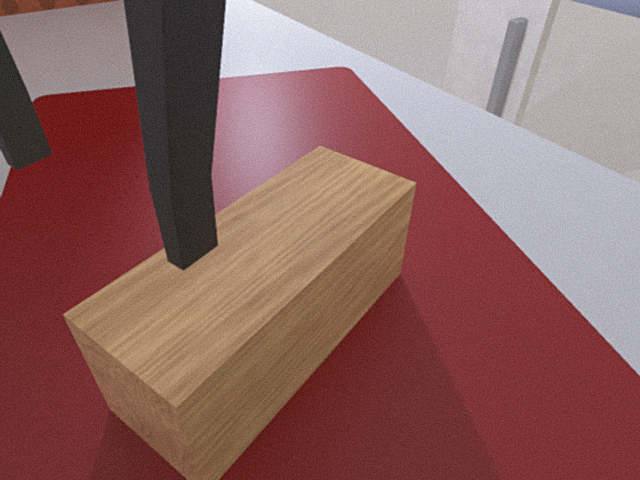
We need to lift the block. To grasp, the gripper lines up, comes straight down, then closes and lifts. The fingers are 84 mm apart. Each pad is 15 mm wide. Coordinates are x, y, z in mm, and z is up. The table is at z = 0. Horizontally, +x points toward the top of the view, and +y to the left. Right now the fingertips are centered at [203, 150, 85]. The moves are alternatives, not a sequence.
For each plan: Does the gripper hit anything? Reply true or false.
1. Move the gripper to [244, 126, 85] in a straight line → false
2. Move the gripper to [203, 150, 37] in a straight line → true
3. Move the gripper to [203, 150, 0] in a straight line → true
